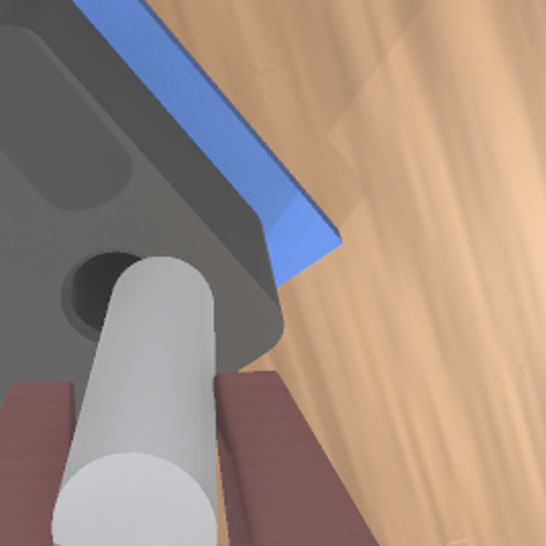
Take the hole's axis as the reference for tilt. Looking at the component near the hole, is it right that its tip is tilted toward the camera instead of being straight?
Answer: No
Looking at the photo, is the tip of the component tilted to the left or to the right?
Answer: To the right.
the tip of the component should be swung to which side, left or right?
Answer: left
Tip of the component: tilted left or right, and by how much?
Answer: Right by 3.7°
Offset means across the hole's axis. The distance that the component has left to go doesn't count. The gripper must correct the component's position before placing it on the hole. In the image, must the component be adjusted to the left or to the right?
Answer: To the left
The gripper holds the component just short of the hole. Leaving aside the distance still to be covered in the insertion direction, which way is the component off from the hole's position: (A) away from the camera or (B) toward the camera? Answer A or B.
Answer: B
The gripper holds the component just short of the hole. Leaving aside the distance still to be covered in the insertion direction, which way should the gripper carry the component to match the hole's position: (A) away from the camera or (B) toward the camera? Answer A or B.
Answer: A
